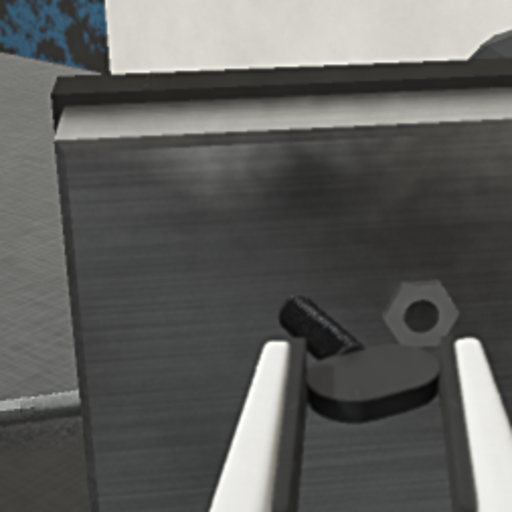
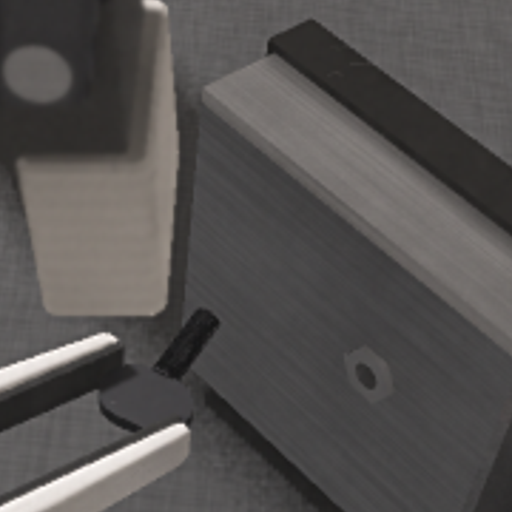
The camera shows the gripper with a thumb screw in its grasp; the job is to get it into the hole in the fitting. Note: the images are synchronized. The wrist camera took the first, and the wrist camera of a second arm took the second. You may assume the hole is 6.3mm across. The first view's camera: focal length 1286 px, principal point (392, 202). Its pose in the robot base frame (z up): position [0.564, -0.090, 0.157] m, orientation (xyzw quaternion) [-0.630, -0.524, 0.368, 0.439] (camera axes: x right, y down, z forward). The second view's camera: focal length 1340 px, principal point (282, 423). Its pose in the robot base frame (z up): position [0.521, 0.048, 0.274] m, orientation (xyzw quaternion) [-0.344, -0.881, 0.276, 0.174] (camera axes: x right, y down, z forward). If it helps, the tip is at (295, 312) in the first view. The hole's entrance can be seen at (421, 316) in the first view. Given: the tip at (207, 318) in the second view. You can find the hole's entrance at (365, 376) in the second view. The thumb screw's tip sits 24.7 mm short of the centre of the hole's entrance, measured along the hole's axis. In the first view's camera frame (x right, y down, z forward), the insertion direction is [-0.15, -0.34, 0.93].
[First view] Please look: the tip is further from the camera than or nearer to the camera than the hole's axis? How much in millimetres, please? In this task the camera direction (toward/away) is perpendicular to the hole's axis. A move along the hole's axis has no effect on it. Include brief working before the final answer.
The first view: tip at (295, 312), hole at (421, 316)
The second view: tip at (207, 318), hole at (365, 376)
Let g be the gap along the axis, d the offset away from the first view's camera, and s the offset to the right in the first view
s ≈ -19.3 mm
In the first view it looks -7.6 mm out along the axis: 0.45 g + 0.89 d + 0.08 s = -7.6
In the second view it looks 19.5 mm out along the axis: 0.84 g + 0.42 d - 0.35 s = 19.5
Solving: g = 24.9 mm, d = -19.4 mm
Final answer: 19.4 mm nearer

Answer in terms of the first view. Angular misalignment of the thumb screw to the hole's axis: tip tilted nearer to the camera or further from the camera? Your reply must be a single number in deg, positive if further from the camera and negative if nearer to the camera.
-6

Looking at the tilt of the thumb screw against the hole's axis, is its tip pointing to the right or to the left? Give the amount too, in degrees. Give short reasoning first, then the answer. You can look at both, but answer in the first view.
Tip at (295, 312)
30 mm back along its center line: (392, 400)
If it were straight, that would be at (313, 410)
The difference has a component of 78.1 px to the right
At about 7.71 px/mm, that's 78.1 / 7.71 = 10.1 mm
Its tail end leans asin(10.1 / 30) = 20° that way, so its tip points to the left
Final answer: 20 deg left

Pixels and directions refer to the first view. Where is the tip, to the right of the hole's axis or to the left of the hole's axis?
Left
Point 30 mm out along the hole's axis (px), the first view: (454, 399)
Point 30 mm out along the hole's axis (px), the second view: (260, 447)
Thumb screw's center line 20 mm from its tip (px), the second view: (158, 385)
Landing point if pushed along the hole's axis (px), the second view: (297, 264)
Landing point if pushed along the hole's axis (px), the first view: (283, 251)
